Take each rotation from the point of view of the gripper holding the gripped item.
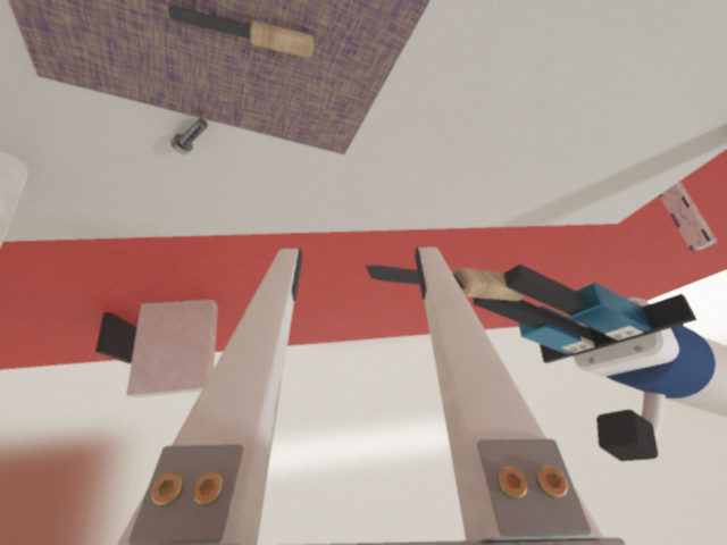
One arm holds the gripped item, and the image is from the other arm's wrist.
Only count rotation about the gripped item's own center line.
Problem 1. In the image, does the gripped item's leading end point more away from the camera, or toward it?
toward
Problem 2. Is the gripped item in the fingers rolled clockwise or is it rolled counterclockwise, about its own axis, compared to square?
clockwise
